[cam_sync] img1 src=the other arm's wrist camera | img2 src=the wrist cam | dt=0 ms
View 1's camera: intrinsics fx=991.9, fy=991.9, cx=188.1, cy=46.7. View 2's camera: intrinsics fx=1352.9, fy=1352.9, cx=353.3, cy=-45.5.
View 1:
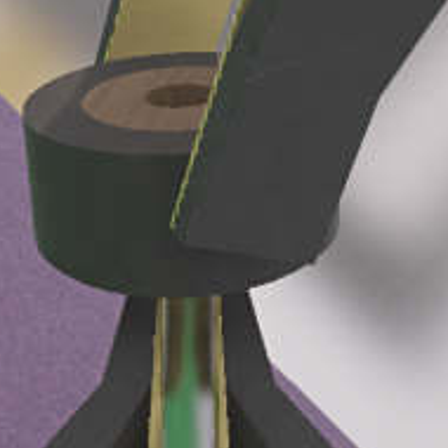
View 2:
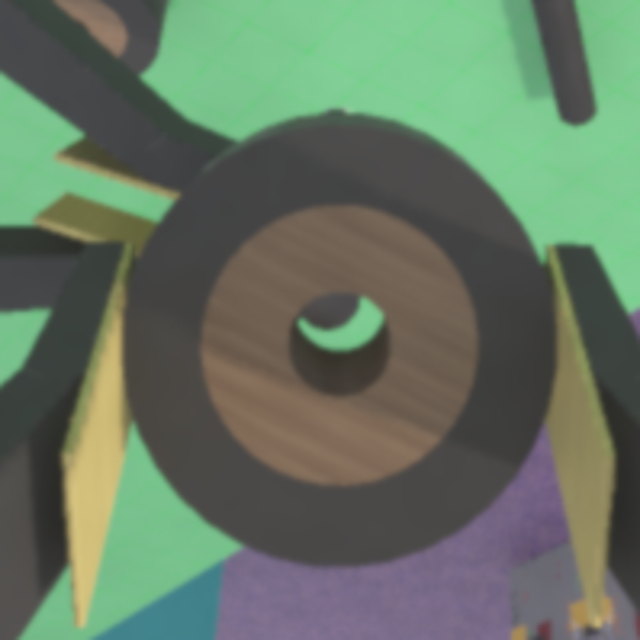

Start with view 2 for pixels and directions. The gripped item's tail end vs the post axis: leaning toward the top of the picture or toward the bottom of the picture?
up

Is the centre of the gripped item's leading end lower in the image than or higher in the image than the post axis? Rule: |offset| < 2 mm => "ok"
ok

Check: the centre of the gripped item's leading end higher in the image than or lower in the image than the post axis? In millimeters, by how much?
lower, 0.2 mm

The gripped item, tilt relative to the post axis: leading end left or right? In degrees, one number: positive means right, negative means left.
0
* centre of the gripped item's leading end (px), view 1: x=187, y=223
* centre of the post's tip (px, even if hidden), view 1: x=189, y=241
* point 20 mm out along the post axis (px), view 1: x=189, y=109
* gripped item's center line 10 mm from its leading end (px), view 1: x=183, y=159
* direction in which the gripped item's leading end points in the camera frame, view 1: [0.05, 0.96, 0.27]
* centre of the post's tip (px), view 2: x=327, y=297
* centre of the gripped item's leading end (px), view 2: x=339, y=303
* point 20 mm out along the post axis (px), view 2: x=324, y=348
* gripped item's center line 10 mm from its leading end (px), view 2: x=339, y=323
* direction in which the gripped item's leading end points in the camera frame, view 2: [-0.01, 0.05, 1.00]
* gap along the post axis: 2.2 mm
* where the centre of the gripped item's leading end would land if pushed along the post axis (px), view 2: x=340, y=298
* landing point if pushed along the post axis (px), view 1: x=187, y=237
